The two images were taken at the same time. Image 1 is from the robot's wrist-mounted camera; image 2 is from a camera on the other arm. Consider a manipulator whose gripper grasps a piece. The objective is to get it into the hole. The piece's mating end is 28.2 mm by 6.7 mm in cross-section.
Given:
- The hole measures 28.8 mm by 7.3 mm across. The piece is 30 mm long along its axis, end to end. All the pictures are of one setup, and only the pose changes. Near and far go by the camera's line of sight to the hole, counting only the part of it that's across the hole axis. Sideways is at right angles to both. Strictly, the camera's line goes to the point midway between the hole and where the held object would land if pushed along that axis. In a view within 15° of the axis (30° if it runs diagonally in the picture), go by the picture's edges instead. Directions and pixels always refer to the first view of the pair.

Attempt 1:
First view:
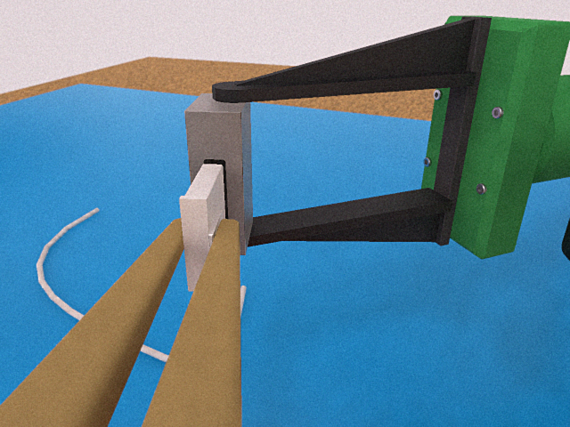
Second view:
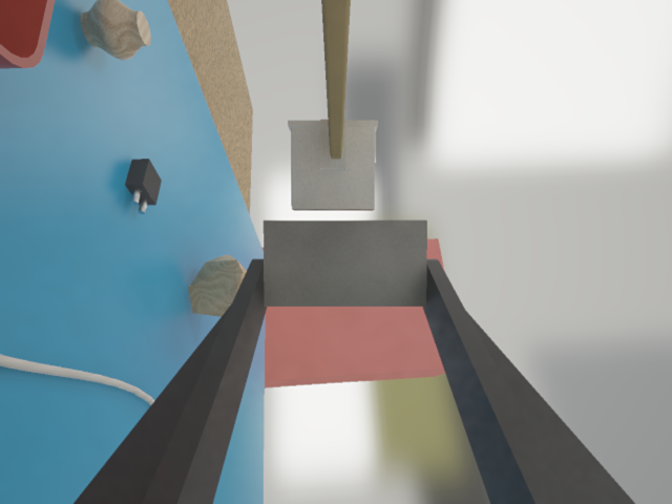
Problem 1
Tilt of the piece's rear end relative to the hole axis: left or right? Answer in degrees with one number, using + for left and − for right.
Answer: 0.0
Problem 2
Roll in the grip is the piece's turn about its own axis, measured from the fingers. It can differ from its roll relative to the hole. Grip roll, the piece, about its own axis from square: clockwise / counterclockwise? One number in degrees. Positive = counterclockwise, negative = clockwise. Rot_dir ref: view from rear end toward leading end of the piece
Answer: 0.0
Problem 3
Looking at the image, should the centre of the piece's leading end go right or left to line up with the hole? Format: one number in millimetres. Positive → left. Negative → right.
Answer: 0.0
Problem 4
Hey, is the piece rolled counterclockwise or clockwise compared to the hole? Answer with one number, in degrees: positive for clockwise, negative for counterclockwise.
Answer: 0.0
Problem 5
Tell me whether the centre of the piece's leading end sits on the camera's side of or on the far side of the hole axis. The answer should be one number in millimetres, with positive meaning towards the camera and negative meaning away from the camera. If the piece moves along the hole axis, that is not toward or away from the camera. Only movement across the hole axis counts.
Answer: 0.0
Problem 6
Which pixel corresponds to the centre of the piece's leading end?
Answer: (215, 203)
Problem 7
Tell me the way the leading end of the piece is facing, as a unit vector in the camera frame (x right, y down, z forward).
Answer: [0.03, -0.43, 0.90]

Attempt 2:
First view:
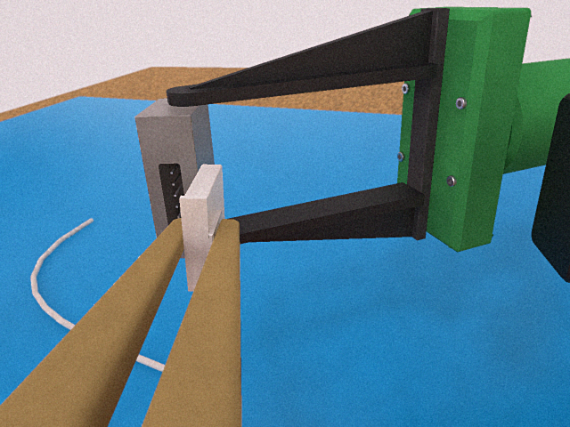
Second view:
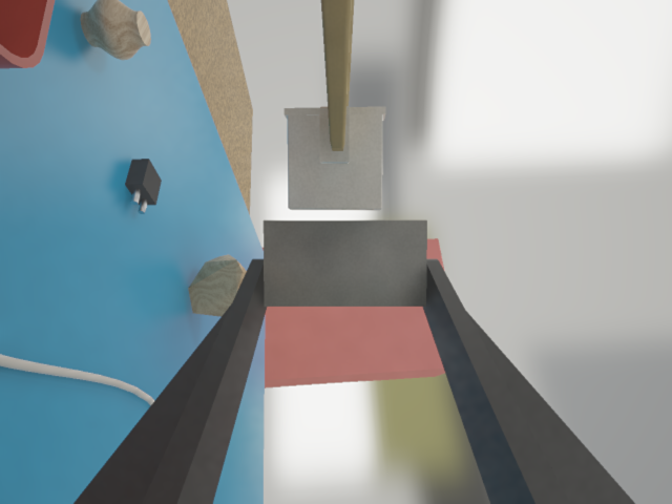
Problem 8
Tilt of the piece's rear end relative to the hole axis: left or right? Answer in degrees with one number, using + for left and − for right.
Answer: -0.4
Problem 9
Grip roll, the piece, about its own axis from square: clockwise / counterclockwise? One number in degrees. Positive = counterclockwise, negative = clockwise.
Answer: 0.0
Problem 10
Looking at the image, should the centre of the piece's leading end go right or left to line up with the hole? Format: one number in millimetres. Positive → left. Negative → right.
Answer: 11.8
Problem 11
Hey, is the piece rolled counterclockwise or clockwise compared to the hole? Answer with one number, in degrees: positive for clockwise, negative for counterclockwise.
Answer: 2.9
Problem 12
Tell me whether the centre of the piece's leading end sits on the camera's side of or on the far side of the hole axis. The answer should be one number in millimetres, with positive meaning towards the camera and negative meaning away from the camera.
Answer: 8.0
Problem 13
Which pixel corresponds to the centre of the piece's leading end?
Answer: (214, 203)
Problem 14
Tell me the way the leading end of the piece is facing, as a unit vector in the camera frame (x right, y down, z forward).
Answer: [0.02, -0.43, 0.90]

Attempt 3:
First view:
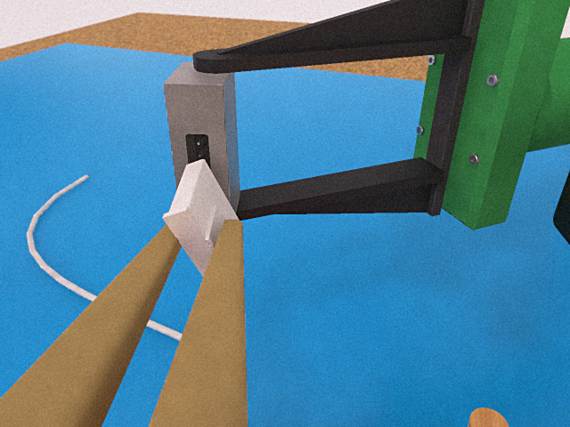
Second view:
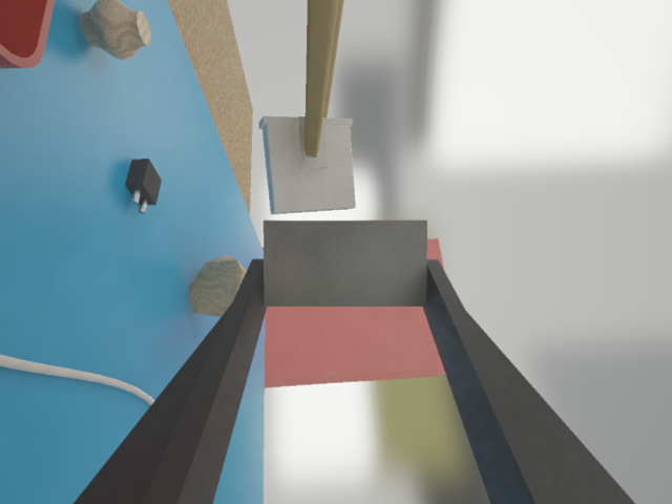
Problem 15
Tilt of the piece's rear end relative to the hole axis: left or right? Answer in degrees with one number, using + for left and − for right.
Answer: -2.5
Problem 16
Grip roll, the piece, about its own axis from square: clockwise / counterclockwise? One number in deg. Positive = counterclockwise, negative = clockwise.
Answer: 22.2
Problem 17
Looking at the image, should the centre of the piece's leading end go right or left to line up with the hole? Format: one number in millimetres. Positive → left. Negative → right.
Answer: 6.8
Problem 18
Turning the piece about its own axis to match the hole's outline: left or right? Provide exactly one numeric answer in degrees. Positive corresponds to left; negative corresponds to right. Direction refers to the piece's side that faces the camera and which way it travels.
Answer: -22.3
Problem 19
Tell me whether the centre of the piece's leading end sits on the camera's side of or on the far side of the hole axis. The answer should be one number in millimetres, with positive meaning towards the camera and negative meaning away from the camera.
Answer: -3.9
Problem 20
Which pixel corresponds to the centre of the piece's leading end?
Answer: (215, 195)
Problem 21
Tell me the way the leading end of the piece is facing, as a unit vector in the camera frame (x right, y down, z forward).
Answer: [0.01, -0.58, 0.81]

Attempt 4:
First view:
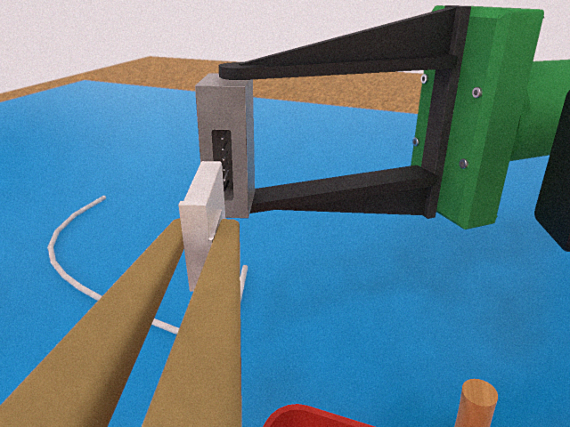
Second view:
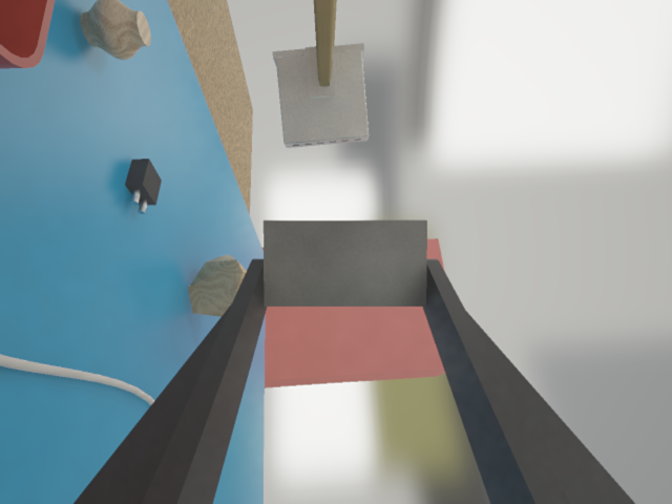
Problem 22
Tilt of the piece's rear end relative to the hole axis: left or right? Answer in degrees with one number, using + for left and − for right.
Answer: -2.3
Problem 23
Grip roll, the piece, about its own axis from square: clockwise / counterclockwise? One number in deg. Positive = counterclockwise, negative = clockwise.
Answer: 0.0
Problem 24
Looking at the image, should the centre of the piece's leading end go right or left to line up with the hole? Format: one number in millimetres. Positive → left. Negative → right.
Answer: 2.0
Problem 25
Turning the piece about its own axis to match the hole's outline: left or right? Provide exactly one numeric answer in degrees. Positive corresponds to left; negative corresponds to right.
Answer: 0.0
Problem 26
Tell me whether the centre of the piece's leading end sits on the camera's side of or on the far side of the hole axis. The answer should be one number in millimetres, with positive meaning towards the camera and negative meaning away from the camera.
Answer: -1.5
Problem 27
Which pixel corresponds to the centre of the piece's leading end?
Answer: (214, 199)
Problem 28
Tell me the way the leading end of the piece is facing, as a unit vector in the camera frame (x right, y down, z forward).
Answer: [0.03, -0.51, 0.86]

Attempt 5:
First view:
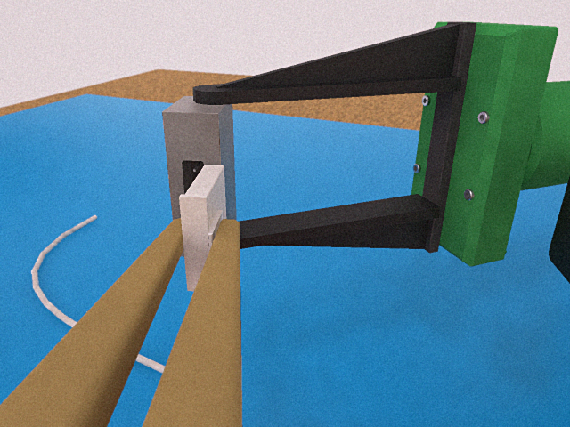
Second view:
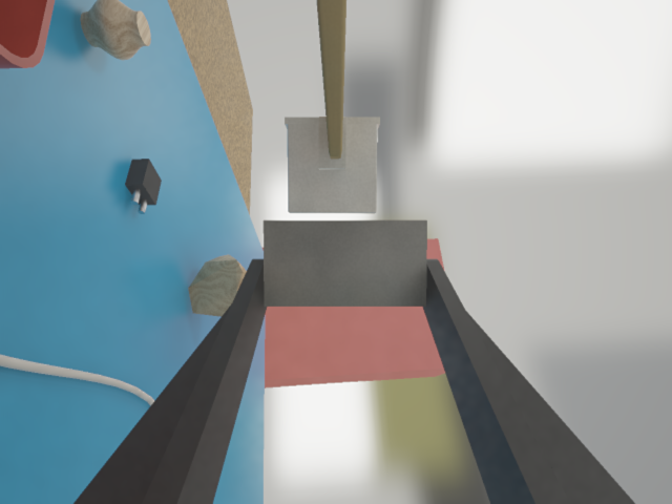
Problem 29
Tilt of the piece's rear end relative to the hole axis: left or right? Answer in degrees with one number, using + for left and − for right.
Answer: 0.0
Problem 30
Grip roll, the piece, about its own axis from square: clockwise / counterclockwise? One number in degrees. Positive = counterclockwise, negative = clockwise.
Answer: 0.0
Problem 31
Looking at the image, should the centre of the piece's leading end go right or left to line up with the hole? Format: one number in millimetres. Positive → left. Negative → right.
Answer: 6.7
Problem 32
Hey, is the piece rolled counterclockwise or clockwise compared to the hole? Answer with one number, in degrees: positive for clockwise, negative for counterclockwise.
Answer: 0.0
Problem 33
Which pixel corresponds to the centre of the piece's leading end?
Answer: (216, 204)
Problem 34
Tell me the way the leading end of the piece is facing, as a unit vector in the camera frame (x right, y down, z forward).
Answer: [0.05, -0.41, 0.91]
